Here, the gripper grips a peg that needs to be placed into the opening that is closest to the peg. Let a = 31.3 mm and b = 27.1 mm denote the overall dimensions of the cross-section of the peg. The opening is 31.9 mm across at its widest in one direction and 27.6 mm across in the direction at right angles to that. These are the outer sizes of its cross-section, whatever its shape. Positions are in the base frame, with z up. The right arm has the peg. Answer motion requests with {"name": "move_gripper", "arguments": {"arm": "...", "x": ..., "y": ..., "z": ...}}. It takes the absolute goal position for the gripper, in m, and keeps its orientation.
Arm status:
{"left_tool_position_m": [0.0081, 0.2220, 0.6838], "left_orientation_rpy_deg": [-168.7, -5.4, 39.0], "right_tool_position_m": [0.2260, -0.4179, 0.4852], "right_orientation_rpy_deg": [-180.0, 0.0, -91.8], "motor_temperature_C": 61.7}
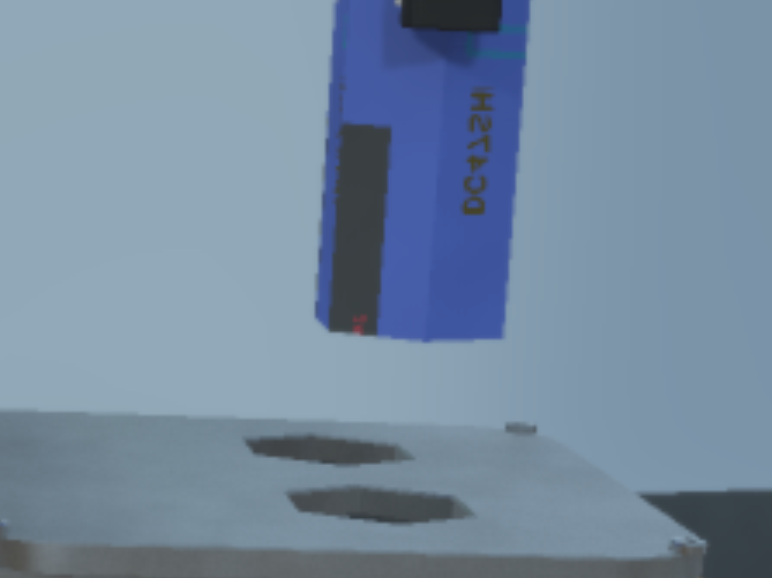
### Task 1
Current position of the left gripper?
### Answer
[0.0081, 0.2220, 0.6838]

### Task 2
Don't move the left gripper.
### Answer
{"name": "move_gripper", "arguments": {"arm": "left", "x": 0.0081, "y": 0.2220, "z": 0.6838}}
